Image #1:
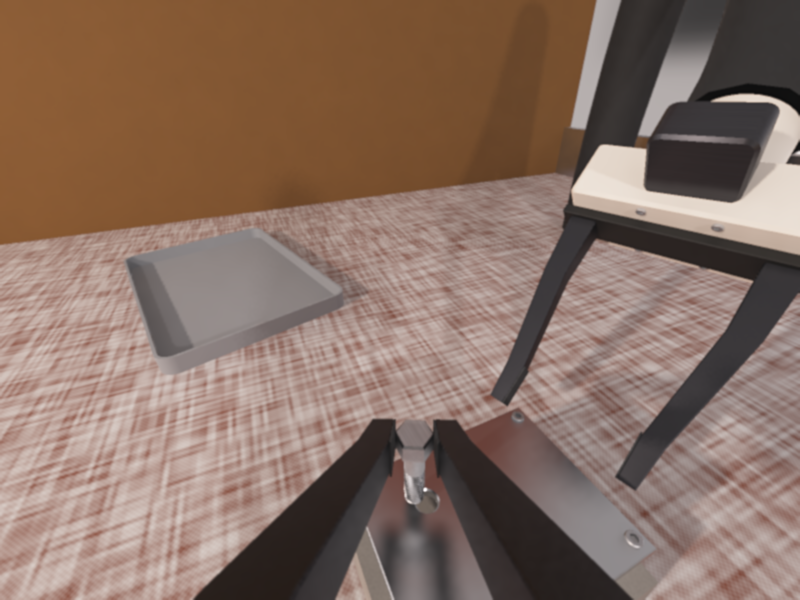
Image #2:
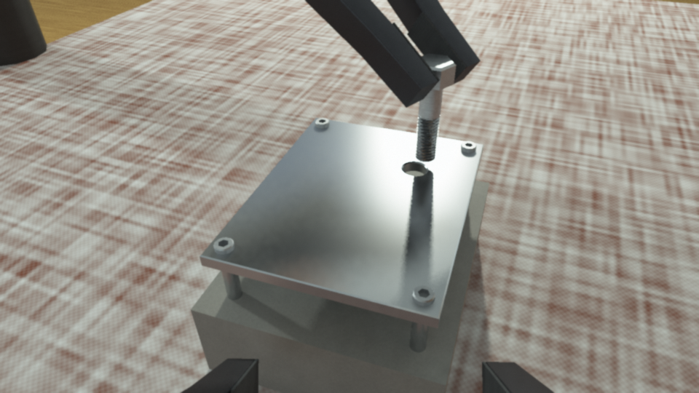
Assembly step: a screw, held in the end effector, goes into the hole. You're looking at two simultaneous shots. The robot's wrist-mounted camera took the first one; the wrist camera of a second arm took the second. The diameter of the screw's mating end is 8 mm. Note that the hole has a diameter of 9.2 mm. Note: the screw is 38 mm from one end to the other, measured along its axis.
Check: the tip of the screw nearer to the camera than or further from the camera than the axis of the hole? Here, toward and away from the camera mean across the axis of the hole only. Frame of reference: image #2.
further
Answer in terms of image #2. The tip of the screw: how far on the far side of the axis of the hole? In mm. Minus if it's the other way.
3.6
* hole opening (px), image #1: (426, 500)
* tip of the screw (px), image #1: (414, 494)
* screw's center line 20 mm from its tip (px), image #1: (414, 464)
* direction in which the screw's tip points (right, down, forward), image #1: [0.02, 0.85, 0.52]
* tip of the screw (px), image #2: (425, 157)
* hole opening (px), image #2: (414, 168)
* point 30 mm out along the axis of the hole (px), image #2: (420, 95)
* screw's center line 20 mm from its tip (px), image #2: (429, 109)
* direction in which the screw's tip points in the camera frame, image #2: [0.01, 0.80, 0.61]
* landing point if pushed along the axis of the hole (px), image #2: (424, 163)
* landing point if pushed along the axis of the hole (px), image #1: (414, 499)
